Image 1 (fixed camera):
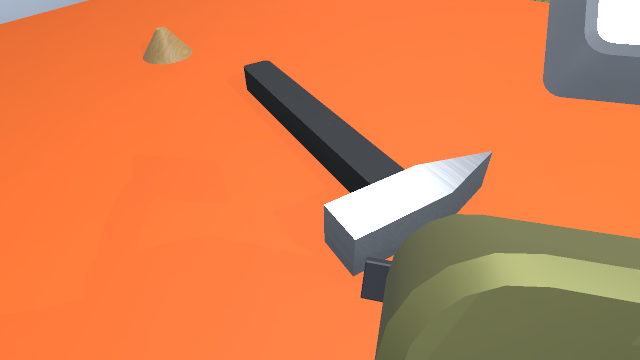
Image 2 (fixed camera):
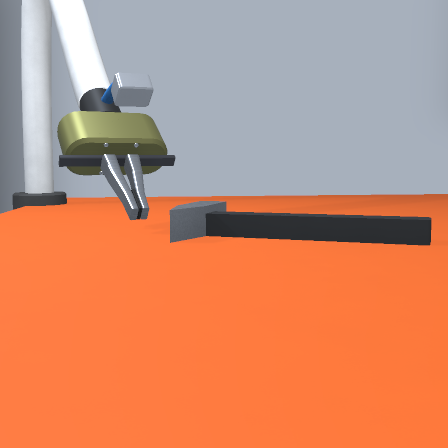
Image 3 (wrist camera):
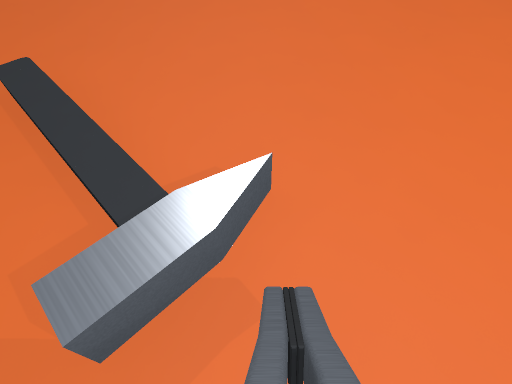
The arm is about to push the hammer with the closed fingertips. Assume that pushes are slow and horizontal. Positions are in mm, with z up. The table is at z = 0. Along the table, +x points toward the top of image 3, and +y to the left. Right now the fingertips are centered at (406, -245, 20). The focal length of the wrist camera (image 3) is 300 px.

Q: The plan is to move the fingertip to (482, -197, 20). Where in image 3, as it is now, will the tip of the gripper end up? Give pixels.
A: (192, 164)

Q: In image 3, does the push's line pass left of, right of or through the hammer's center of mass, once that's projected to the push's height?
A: Right of it

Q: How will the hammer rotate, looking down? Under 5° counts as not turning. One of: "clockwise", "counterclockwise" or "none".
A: counterclockwise

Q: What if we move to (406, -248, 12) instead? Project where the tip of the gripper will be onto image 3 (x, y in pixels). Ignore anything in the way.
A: (294, 311)
